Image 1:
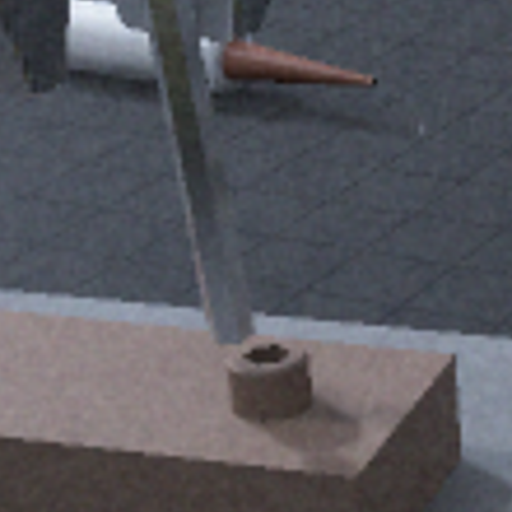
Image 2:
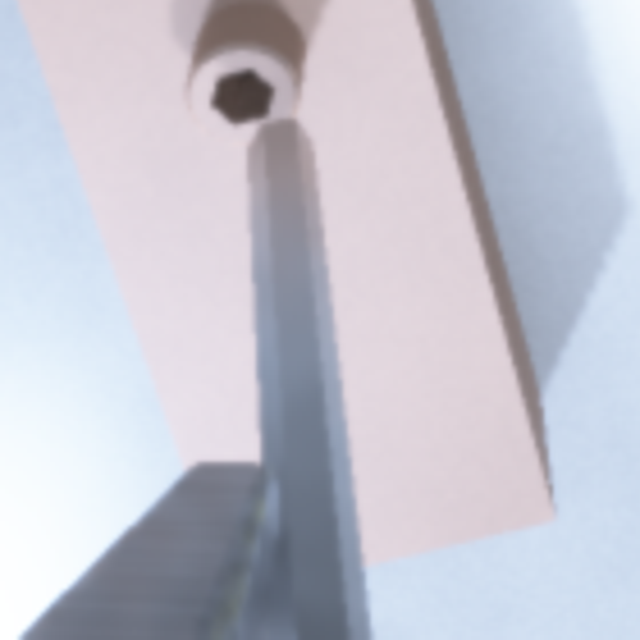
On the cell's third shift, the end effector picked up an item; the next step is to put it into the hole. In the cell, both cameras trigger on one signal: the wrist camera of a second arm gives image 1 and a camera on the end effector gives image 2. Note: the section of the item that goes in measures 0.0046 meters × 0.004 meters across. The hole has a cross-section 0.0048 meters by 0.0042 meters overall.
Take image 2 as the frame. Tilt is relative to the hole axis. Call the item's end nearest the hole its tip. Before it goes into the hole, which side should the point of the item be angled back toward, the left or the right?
It should be angled back toward the right.

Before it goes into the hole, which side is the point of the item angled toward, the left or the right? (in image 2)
It's angled toward the left.

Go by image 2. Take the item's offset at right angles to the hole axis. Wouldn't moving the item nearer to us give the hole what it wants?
Yes

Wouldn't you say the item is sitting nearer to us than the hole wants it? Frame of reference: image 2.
No

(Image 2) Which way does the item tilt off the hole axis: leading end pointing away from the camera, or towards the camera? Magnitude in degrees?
2.6° away

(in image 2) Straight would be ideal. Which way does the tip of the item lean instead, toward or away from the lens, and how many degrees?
Away from the lens, 2.6°

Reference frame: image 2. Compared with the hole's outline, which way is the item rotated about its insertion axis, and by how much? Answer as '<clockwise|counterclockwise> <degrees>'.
clockwise 13.9
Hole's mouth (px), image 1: [266, 354]
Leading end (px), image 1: [232, 336]
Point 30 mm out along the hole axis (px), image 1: [235, 66]
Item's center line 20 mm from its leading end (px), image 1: [197, 155]
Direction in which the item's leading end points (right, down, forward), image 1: [0.07, 0.84, 0.54]
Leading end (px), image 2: [279, 142]
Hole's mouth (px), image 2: [242, 97]
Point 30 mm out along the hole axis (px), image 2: [179, 461]
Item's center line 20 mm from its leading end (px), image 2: [297, 362]
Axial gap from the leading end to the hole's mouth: 2.9 mm
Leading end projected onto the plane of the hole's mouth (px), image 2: [283, 116]
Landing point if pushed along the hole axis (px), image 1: [236, 362]
